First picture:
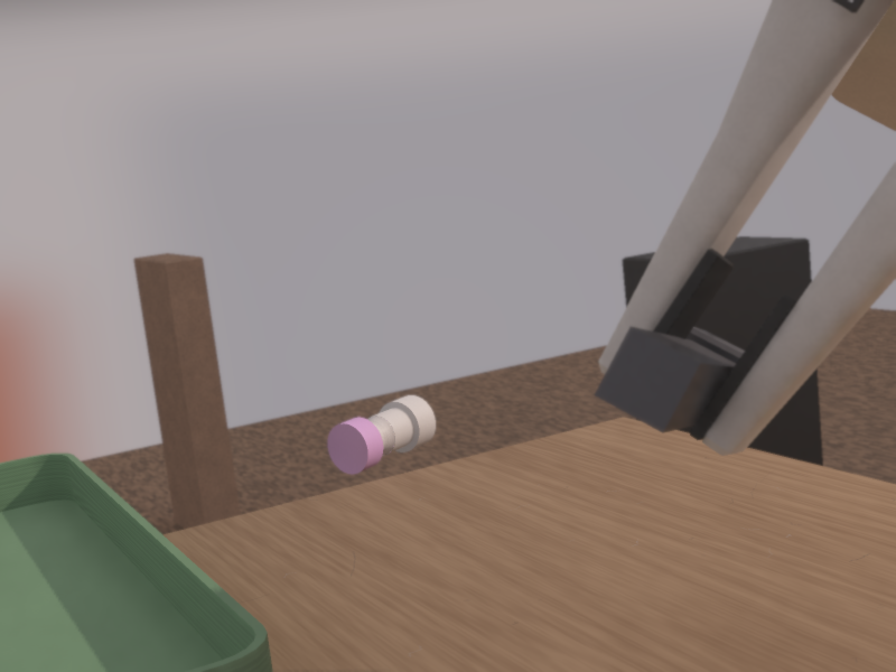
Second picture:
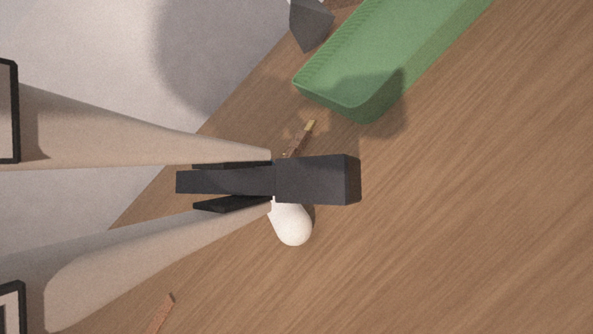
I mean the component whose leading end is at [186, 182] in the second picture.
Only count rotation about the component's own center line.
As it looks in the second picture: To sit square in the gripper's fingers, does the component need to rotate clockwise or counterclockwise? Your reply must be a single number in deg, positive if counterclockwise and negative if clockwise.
6
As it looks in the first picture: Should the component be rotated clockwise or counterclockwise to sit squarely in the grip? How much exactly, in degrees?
6° clockwise
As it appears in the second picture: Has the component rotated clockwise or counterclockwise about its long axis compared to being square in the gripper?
Clockwise
